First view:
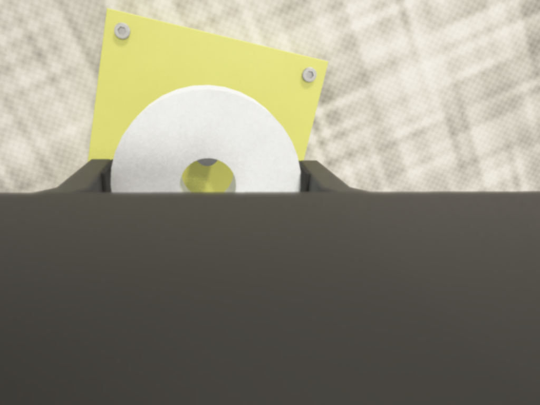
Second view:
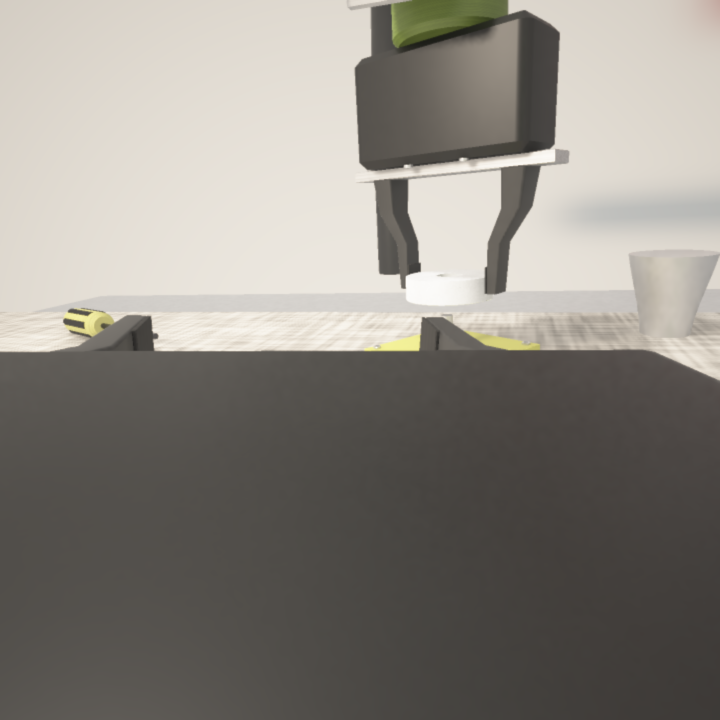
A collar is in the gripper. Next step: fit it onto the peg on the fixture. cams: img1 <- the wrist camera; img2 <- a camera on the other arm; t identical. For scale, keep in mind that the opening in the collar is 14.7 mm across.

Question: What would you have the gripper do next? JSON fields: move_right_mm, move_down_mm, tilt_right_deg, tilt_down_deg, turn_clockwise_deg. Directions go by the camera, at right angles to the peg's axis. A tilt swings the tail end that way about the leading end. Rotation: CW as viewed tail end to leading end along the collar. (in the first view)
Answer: {"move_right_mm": 0.1, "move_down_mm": -3.3, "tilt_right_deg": 0, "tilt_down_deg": 0, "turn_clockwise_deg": 0}
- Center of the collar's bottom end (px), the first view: [207, 173]
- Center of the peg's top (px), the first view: [207, 154]
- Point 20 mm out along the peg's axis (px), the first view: [207, 171]
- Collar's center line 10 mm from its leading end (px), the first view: [208, 182]
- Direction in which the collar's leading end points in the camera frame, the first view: [-0.13, -0.30, 0.94]
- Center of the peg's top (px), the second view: [446, 315]
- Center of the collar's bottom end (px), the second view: [449, 297]
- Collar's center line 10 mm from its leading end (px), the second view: [449, 280]
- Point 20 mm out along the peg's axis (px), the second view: [446, 280]
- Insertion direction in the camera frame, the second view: [0.06, 0.96, 0.28]
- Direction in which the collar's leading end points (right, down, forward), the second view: [0.06, 0.96, 0.28]
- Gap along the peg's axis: 9.6 mm
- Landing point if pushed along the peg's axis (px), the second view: [449, 313]
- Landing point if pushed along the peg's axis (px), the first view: [207, 165]
